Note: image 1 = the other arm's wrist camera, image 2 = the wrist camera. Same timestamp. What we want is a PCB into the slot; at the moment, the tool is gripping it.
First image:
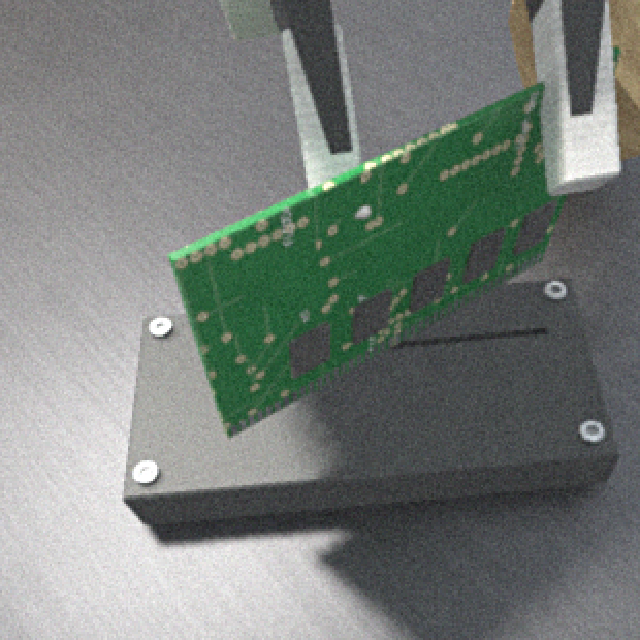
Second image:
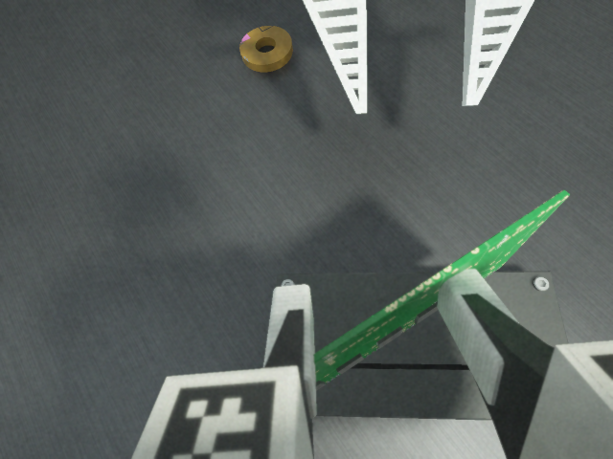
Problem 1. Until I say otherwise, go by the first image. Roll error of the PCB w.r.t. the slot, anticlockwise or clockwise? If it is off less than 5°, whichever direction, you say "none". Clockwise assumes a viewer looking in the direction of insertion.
anticlockwise

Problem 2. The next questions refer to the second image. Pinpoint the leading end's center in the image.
[400, 331]

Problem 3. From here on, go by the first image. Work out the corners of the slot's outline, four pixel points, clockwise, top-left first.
[212, 358], [540, 328], [542, 334], [212, 365]

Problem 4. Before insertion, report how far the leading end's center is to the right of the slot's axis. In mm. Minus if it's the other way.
4.4

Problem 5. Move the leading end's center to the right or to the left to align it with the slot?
left

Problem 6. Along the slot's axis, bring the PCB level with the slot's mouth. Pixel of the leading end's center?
[398, 383]

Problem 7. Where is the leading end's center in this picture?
[395, 341]

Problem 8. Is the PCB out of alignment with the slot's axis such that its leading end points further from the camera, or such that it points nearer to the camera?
further

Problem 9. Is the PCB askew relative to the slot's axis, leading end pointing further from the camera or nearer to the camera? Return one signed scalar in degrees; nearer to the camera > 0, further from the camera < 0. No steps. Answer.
-5.0

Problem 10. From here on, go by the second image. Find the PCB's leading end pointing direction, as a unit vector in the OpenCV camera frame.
[0.20, 0.43, 0.88]

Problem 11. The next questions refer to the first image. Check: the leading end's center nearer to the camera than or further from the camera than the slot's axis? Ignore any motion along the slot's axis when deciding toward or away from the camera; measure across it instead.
nearer

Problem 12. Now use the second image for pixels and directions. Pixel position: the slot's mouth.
[407, 366]

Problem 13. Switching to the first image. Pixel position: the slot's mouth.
[376, 346]

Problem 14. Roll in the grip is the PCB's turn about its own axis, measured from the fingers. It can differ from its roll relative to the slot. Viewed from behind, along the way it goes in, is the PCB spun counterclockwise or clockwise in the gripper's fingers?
counterclockwise

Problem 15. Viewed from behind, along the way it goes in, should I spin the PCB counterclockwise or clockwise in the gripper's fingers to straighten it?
clockwise

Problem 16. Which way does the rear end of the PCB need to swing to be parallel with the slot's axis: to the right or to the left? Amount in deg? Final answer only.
left, 6.5°

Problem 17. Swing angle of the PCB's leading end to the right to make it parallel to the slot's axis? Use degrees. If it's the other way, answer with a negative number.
6.5

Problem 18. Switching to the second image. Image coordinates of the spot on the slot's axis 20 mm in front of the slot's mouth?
[419, 368]

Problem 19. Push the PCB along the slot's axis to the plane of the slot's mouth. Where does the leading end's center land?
[393, 334]

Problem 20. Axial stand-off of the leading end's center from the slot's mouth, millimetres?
14.8 mm

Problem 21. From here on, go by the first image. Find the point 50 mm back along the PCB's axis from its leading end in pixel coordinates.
[421, 140]

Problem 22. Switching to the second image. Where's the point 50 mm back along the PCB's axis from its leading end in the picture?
[411, 294]

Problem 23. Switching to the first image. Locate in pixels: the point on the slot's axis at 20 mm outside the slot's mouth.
[370, 286]

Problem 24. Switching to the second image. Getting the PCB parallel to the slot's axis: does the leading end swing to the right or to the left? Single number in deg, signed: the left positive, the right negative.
6.4

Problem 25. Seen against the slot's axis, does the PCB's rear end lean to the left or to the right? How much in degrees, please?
left, 6.4°

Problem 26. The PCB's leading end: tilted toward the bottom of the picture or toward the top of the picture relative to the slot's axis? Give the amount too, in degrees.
down, 5.1°

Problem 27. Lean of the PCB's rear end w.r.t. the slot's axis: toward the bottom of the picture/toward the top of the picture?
up
